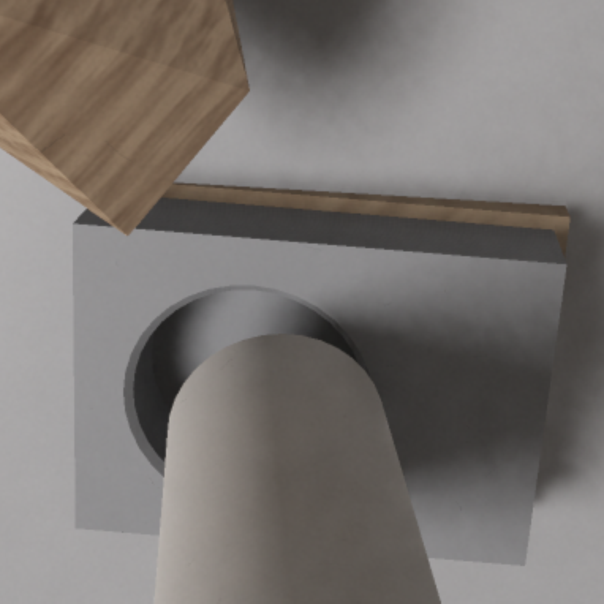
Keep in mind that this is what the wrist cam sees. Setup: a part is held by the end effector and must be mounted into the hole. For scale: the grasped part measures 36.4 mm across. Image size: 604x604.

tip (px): [277, 432]
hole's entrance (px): [248, 402]
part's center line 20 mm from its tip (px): [284, 498]
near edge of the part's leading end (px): [303, 336]
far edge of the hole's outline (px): [222, 500]
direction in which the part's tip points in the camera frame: [-0.14, -0.32, 0.94]
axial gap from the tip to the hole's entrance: 8 mm
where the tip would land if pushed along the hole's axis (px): [283, 410]
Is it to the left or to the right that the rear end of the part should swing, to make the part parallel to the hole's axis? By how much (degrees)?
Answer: 9° left
